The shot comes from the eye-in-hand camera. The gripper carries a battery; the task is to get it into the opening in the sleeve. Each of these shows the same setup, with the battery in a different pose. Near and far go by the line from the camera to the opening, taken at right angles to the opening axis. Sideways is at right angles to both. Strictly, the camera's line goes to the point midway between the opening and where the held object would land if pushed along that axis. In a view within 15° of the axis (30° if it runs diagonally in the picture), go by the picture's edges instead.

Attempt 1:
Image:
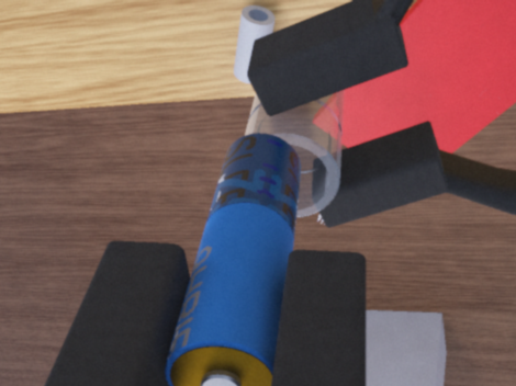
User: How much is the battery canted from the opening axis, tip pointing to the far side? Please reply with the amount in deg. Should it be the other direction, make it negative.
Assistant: 4

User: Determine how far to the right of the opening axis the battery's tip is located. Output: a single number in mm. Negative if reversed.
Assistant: -5
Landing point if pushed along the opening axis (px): (268, 138)

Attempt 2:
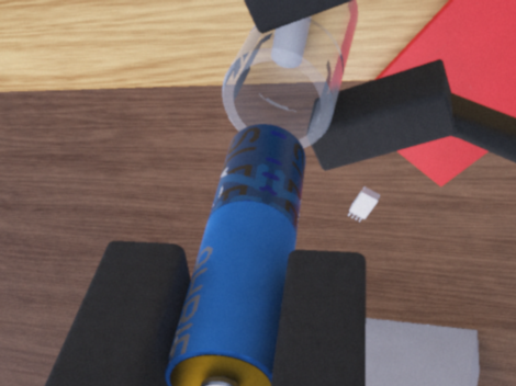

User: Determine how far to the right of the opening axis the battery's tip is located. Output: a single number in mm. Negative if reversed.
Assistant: 2
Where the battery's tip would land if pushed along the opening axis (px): (279, 125)

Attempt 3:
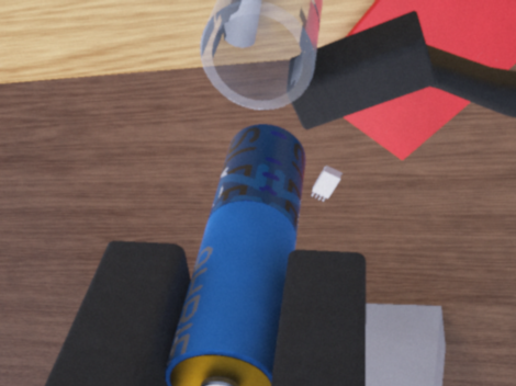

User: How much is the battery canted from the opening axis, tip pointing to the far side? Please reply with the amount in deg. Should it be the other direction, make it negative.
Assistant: 0

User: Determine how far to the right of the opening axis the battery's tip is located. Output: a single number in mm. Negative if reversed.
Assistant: 6
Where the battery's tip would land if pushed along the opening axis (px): (276, 112)

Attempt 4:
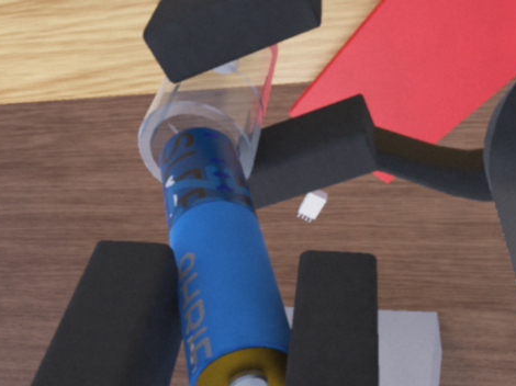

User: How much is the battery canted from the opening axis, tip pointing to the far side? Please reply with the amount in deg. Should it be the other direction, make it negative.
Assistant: 8

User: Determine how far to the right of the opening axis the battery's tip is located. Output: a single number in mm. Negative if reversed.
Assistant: 1
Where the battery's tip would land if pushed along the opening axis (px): (203, 147)

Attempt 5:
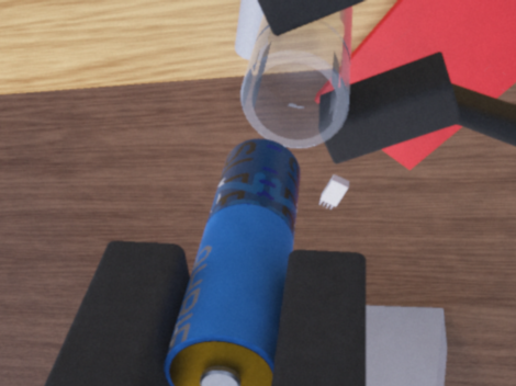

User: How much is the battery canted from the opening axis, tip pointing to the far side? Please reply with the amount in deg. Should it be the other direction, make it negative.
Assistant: 6

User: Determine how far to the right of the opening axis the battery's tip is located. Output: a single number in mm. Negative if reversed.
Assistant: -4
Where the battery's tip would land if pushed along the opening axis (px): (272, 126)
